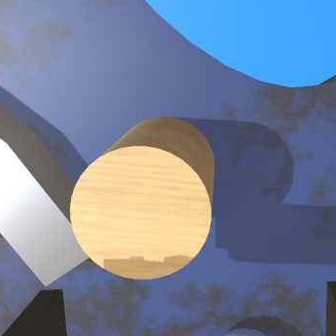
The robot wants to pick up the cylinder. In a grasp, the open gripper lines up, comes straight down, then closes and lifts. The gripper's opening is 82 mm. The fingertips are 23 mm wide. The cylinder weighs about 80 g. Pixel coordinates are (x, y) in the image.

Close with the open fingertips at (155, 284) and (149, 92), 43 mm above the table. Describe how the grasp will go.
It's held firmly, and lifts cleanly.
